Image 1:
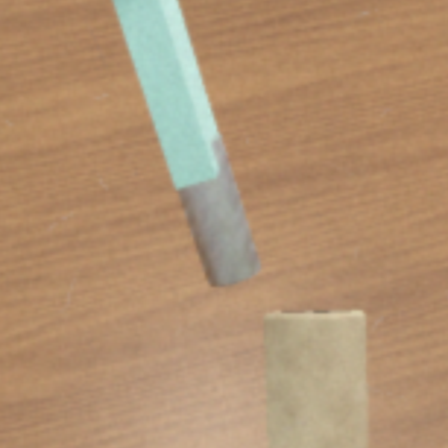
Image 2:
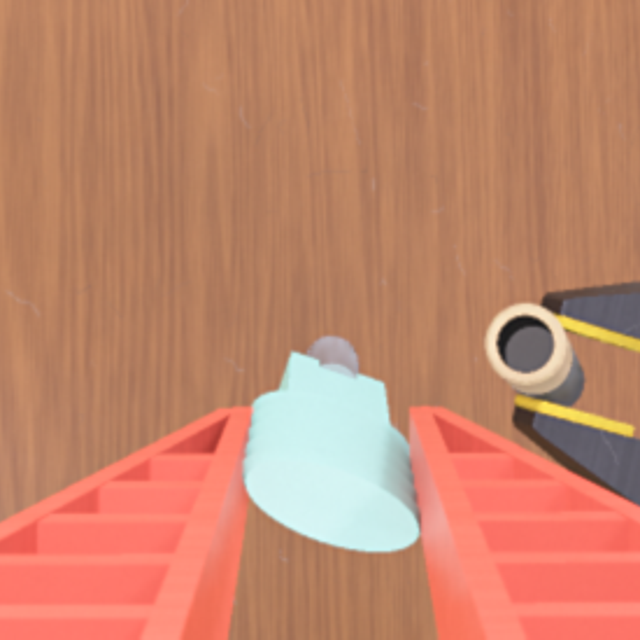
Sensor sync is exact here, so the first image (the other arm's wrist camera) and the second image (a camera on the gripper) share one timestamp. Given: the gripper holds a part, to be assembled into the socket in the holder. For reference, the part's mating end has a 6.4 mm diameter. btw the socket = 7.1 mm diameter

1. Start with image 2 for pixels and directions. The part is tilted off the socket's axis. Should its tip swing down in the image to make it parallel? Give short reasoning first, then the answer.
Tip at (331, 361)
50 mm back along its center line: (332, 487)
If it were straight, that would be at (220, 304)
The difference has a component of 180.9 px down in the image
At about 11.28 px/mm, that's 180.9 / 11.28 = 16.0 mm
Its back end leans asin(16.0 / 50) = 19° that way, so its tip points up in the image
Answer: yes

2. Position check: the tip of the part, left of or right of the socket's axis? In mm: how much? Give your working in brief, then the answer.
Tip at (331, 361), socket at (525, 343)
Gap along the axis ≈ 3.7 mm
Pushed straight in, it lands at (337, 364)
Its miss has a component of 188.2 px left
Scale that way ≈ 8.1 px/mm
Offset = 188.2 / 8.1 = 23.2 mm
Answer: left, 23.2 mm

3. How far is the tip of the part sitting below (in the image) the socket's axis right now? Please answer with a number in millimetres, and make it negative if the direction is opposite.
+2.0

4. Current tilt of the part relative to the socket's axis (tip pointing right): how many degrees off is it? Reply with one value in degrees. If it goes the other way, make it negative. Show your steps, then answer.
Tip at (331, 361)
50 mm back along its center line: (332, 487)
If it were straight, that would be at (220, 304)
The difference has a component of 102.9 px right
At about 10.74 px/mm, that's 102.9 / 10.74 = 9.6 mm
Its back end leans asin(9.6 / 50) = 11° that way, so its tip points left
Answer: -11
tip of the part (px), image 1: (235, 276)
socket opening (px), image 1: (314, 312)
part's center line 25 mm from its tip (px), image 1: (162, 51)
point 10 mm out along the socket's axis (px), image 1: (311, 204)
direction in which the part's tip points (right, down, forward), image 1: [0.28, 0.86, 0.43]
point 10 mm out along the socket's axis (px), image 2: (517, 333)
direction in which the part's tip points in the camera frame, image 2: [0.01, -0.04, 1.00]
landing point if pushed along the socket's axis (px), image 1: (236, 309)
